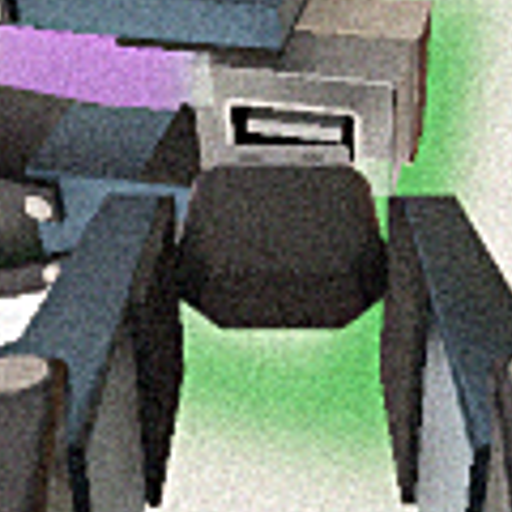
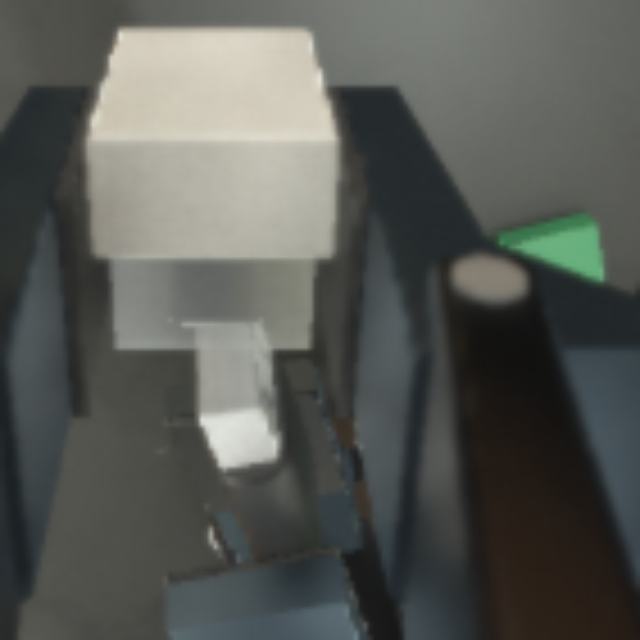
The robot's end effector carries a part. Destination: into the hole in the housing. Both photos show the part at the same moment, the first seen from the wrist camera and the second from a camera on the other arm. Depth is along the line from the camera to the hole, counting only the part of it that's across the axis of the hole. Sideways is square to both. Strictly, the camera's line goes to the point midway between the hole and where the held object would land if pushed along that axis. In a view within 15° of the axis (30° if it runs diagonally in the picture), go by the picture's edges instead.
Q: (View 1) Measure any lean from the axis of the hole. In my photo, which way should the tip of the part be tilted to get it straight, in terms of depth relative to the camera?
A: Toward the camera

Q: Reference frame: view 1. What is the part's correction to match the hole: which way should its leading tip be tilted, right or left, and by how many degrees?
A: Right, 8.0 degrees

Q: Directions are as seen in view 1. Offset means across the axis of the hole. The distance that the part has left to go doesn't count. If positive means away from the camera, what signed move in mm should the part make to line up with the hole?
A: +1.9 mm
